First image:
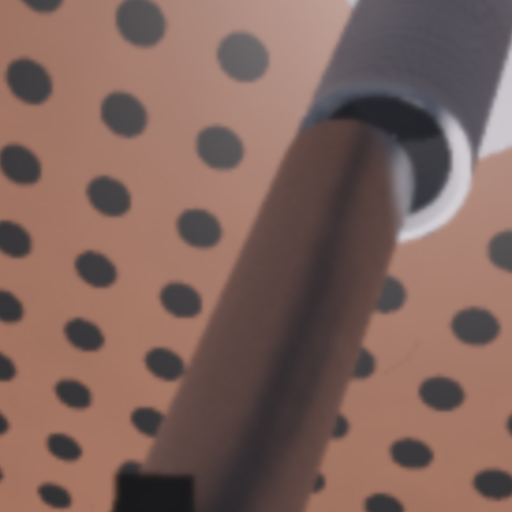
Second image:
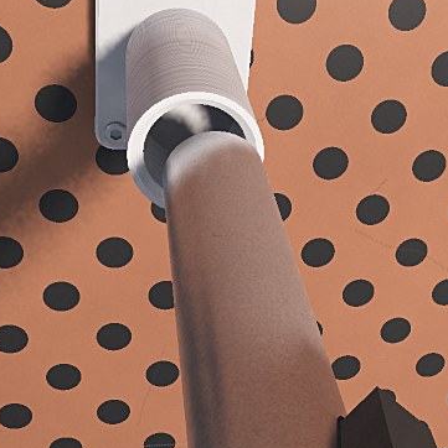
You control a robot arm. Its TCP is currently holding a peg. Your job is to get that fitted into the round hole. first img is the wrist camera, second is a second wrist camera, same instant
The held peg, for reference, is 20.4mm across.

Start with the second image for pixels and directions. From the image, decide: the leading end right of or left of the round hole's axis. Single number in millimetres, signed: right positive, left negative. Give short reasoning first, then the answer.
Leading end at [214, 178], round hole at [196, 155]
Gap along the axis ≈ 5.4 mm
Pushed straight in, it lands at [211, 166]
Its miss has a component of 12.9 px right
Scale that way ≈ 4.94 px/mm
Offset = 12.9 / 4.94 = 2.6 mm
Answer: 2.6
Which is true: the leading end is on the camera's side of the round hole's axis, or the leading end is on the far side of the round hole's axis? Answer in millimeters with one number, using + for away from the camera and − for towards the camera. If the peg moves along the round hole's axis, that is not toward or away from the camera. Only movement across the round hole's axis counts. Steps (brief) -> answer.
The second image: leading end at [214, 178], round hole at [196, 155]
The first image: leading end at [346, 180], round hole at [380, 165]
Let g be the gap along the axis, d the offset away from the second image's camera, and s the offset to the right in the second image
s ≈ 2.6 mm
In the second image it looks 5.0 mm out along the axis: 0.43 g + 0.9 d - 0.02 s = 5.0
In the first image it looks 3.6 mm out along the axis: 0.56 g - 0.43 d + 0.7 s = 3.6
Solving: g = 5.5 mm, d = 3.0 mm
Answer: 3.0
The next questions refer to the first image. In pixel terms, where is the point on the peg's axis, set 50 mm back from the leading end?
[259, 399]
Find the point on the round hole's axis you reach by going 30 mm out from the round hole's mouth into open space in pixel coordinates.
[335, 285]
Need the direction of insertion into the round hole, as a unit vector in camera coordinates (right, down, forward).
[0.32, -0.74, 0.59]
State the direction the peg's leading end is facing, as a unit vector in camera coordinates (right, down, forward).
[0.32, -0.74, 0.59]
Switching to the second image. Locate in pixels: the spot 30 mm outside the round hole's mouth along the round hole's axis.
[209, 229]
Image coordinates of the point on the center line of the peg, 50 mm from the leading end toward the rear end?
[246, 326]
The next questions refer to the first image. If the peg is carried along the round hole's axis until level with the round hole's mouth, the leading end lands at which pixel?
[354, 160]
